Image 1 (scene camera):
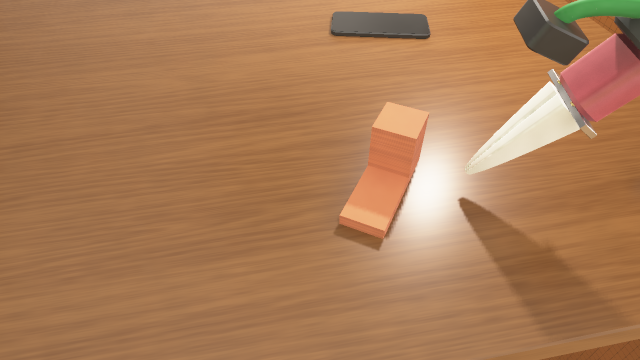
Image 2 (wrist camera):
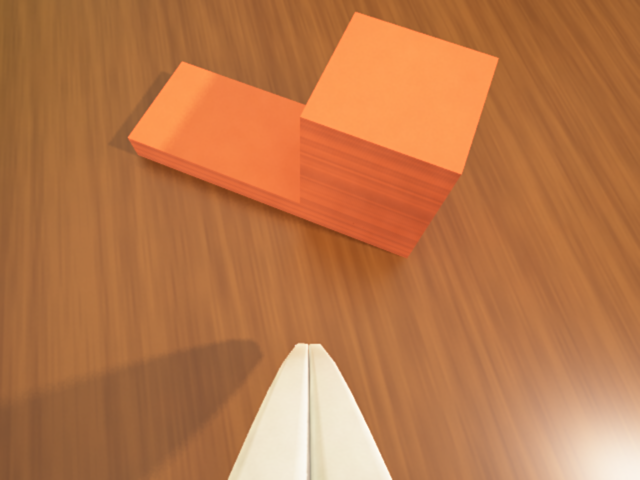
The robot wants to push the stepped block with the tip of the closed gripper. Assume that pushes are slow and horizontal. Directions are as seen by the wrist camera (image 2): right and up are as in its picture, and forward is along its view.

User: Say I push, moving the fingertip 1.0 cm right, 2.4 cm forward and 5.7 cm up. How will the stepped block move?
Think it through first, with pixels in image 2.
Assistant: The push goes from (308, 350) to (336, 186).
In image 2, it goes mostly up.
The center of mass is at (344, 146). Projected to the push's height, it's at (343, 153).
The push's line passes through the center of mass.
Pushing up, through the center of mass, slides it with almost no turn.
Answer: It slides along with almost no turn.
